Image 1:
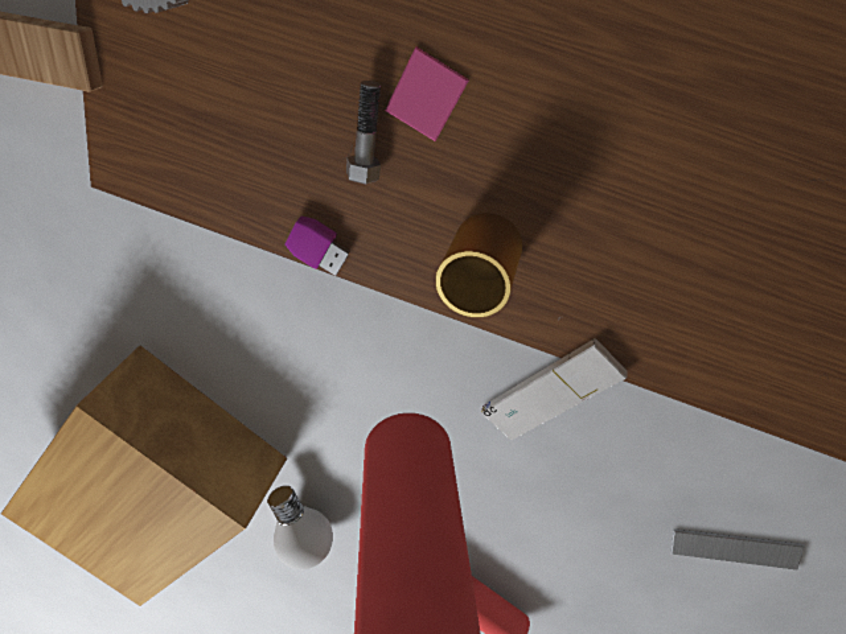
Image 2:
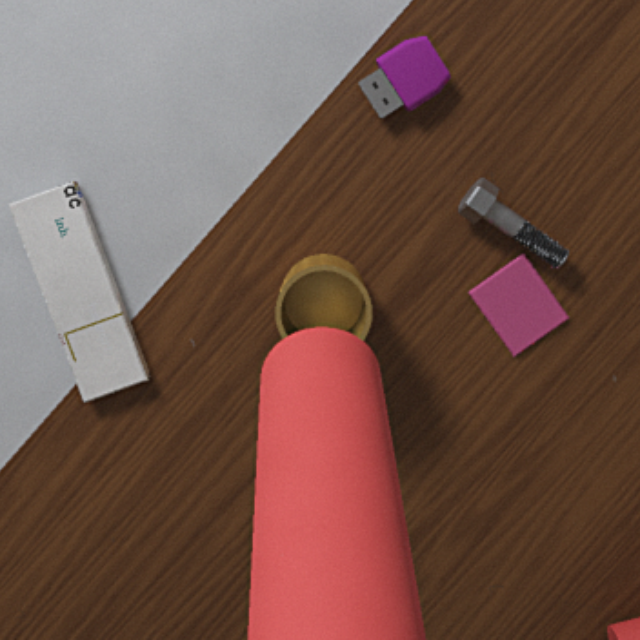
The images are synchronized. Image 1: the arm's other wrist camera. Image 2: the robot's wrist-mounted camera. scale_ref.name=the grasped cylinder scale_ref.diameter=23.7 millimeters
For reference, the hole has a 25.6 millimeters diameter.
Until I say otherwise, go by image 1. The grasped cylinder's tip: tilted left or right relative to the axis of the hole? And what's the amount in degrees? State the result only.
14° left
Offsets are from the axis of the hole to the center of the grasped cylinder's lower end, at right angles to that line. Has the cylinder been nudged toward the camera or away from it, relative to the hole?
Away from it
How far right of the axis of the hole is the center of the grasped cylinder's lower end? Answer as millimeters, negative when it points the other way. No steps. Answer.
-0.3
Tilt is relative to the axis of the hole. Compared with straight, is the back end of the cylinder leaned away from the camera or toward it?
Toward the camera
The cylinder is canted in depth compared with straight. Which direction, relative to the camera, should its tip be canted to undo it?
Toward the camera
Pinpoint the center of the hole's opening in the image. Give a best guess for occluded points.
(472, 285)
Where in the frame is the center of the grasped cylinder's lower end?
(407, 449)
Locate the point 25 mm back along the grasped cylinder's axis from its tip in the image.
(410, 510)
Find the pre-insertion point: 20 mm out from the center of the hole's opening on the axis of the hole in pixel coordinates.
(461, 313)
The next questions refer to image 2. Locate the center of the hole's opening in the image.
(323, 313)
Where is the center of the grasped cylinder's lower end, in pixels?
(320, 379)
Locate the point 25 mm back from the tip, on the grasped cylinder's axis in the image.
(325, 461)
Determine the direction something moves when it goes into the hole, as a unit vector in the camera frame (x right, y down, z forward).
[-0.02, -0.05, 1.00]
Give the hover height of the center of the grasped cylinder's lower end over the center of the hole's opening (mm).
87.6
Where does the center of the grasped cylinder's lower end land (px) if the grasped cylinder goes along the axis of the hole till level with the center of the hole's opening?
(321, 309)
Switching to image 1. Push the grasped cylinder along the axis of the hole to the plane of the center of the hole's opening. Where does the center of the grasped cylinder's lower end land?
(470, 287)
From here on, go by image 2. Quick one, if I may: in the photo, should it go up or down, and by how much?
Down, 1.0 mm
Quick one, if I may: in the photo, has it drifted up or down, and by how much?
Up, 1.0 mm
